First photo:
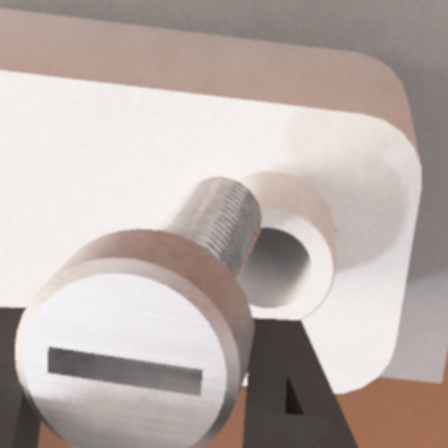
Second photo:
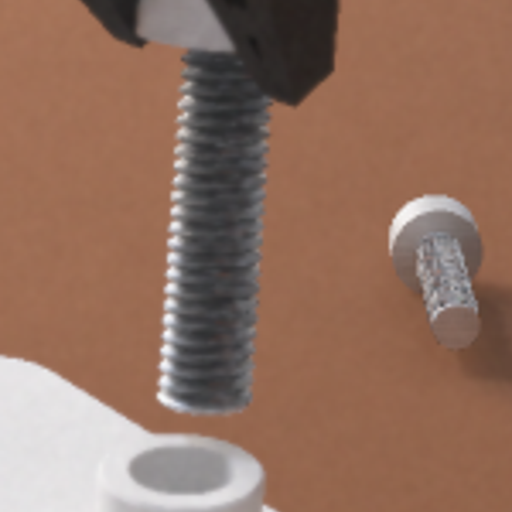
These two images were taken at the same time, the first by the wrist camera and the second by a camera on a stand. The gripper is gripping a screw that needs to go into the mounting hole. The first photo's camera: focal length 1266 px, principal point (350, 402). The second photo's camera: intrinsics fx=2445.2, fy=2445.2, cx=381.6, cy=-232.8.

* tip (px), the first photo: (221, 216)
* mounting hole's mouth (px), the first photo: (267, 268)
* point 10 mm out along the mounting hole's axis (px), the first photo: (264, 304)
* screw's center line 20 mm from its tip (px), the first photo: (188, 269)
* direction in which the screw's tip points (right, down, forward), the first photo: [0.08, -0.41, 0.91]
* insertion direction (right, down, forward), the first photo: [-0.02, -0.50, 0.86]
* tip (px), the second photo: (204, 401)
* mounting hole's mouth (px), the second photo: (181, 469)
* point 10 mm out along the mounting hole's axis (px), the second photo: (187, 375)
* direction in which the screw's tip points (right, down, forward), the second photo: [-0.07, 1.00, 0.03]
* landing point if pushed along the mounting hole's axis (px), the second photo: (203, 428)
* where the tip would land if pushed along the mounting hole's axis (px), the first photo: (222, 206)
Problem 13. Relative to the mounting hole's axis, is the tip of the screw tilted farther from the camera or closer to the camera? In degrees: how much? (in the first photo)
5° farther
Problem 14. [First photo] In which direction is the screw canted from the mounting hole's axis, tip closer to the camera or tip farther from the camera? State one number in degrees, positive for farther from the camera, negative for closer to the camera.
5
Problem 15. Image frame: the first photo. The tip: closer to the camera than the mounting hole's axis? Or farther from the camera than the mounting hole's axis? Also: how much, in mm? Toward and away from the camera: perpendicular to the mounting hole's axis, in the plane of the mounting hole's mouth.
7.2 mm closer
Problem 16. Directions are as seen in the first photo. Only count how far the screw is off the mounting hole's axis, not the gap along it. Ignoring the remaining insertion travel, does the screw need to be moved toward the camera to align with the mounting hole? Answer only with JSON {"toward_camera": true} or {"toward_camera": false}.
{"toward_camera": false}
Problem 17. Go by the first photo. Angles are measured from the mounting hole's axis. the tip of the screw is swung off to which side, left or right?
right
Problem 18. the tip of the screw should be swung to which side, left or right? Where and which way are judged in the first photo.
left
